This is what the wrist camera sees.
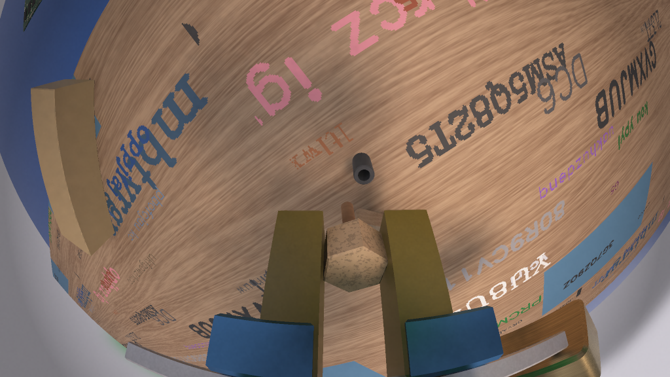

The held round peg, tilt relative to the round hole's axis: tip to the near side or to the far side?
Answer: near side
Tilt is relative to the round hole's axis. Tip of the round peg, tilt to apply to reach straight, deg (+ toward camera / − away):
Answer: -3°
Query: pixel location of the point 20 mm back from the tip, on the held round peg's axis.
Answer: (351, 240)
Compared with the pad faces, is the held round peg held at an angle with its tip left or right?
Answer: left
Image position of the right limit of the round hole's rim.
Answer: (370, 174)
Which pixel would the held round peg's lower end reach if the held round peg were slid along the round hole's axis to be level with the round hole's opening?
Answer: (346, 197)
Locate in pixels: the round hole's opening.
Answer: (364, 175)
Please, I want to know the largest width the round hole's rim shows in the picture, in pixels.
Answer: 12
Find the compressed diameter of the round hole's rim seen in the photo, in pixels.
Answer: 11
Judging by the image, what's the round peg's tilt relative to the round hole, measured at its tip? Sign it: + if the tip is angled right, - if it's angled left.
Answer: -3°
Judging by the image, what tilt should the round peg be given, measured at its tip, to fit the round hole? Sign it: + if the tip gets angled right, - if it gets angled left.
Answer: 3°
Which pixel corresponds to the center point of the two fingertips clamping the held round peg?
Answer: (352, 226)
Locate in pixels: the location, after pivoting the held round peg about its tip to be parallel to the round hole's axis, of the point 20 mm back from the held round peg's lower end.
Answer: (347, 238)
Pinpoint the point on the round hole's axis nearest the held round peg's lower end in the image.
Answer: (365, 183)
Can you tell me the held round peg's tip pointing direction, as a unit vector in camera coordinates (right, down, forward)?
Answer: [-0.03, -0.48, 0.88]
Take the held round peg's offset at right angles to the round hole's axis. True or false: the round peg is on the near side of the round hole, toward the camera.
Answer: False
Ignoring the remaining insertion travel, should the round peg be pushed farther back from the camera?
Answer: No.
